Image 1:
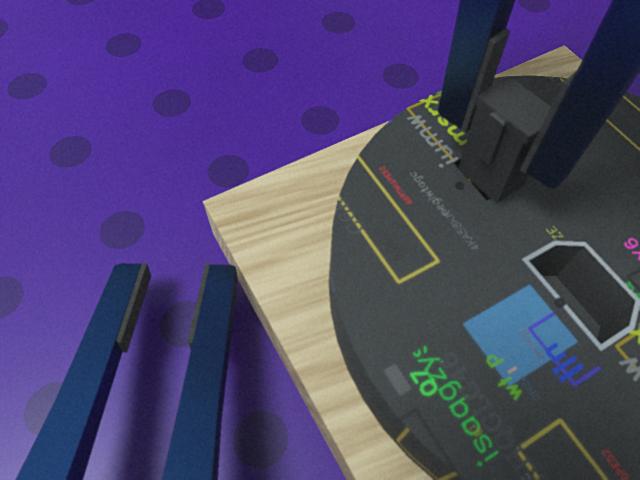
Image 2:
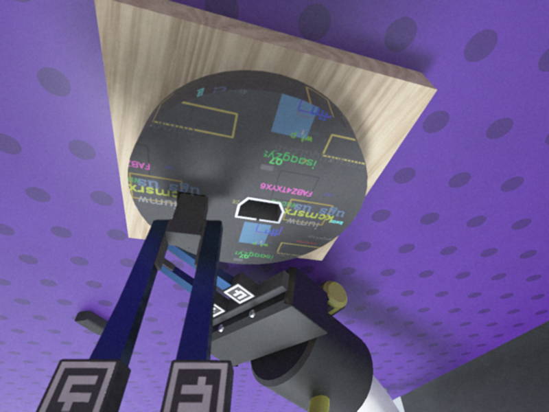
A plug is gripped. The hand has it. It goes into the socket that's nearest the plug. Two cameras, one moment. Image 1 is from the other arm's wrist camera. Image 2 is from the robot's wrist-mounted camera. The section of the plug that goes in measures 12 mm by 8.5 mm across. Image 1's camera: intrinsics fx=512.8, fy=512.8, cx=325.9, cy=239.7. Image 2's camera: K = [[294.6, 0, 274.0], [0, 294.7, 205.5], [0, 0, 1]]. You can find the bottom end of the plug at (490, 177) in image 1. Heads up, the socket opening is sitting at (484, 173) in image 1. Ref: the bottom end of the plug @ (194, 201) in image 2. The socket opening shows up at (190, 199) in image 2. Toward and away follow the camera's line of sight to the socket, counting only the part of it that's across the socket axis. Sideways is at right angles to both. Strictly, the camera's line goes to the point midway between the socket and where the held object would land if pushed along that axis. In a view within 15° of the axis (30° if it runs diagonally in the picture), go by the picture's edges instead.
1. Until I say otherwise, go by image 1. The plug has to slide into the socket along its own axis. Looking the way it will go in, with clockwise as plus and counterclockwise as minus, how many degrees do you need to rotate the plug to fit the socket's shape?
+6°

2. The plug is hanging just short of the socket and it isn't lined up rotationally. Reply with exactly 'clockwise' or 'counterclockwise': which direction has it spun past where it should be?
counterclockwise

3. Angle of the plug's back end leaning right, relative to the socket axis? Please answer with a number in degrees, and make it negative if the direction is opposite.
-3

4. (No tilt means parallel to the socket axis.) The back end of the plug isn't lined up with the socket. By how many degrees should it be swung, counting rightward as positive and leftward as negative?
+3°

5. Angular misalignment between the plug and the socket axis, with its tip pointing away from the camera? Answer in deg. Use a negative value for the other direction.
-1

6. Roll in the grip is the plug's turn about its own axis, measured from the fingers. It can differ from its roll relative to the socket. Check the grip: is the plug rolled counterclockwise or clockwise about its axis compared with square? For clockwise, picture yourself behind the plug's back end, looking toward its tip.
Clockwise

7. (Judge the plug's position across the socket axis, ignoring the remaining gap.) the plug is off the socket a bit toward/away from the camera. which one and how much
toward, 1 mm

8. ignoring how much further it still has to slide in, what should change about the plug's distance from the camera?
make it farther
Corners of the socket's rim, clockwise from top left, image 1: (452, 162), (482, 148), (517, 185), (486, 200)
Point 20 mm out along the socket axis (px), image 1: (514, 109)
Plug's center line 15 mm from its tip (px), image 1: (509, 129)
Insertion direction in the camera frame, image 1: [-0.02, 0.50, 0.86]
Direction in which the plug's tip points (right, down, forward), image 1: [0.02, 0.53, 0.84]
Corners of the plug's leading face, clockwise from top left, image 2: (180, 193), (208, 196), (208, 209), (181, 206)
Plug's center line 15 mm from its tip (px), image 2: (187, 227)
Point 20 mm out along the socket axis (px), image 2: (183, 235)
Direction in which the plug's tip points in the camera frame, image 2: [0.02, -0.73, 0.68]
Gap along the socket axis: 1 mm
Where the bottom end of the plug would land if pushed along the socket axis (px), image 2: (195, 200)
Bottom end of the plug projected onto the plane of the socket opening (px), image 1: (489, 179)
